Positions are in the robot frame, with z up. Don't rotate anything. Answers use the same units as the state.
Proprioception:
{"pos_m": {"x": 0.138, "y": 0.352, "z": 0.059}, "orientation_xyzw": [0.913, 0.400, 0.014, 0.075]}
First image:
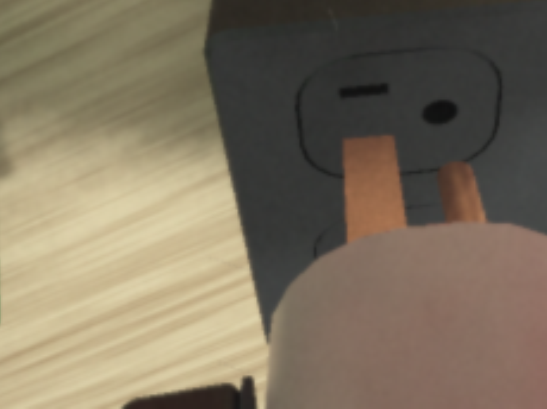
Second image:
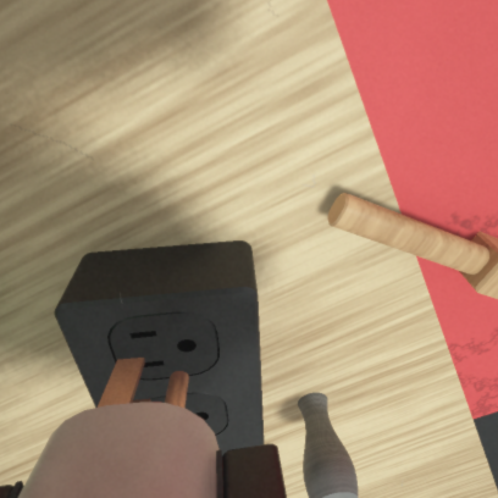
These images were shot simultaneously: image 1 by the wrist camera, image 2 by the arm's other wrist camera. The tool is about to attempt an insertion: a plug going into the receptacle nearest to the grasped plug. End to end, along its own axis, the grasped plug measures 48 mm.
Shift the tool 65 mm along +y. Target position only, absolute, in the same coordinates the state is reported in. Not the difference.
{"x": 0.138, "y": 0.417, "z": 0.059}
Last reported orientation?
[0.913, 0.400, 0.014, 0.075]
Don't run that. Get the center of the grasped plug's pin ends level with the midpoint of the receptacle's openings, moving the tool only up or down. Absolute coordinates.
{"x": 0.138, "y": 0.352, "z": 0.047}
